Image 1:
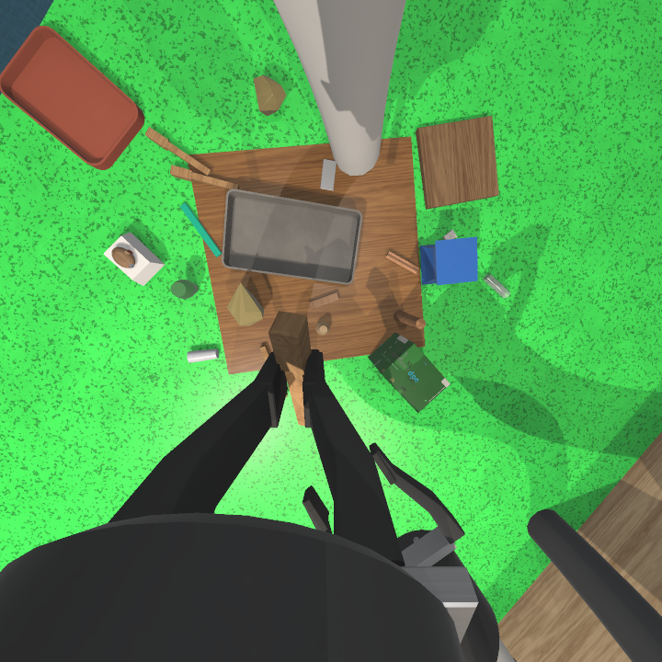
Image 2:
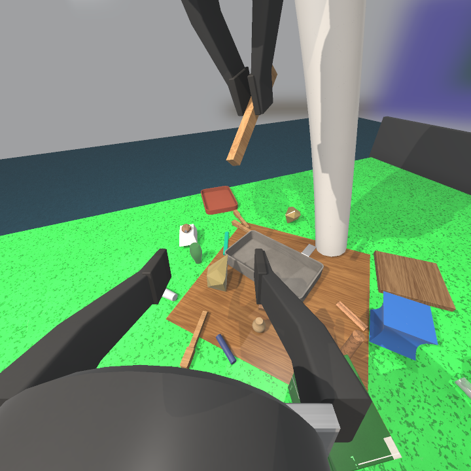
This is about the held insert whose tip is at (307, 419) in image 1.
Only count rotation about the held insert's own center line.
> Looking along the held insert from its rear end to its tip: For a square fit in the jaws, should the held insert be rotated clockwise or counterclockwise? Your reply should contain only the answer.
Counterclockwise
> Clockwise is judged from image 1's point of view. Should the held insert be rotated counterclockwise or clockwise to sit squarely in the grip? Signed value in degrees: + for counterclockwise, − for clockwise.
13
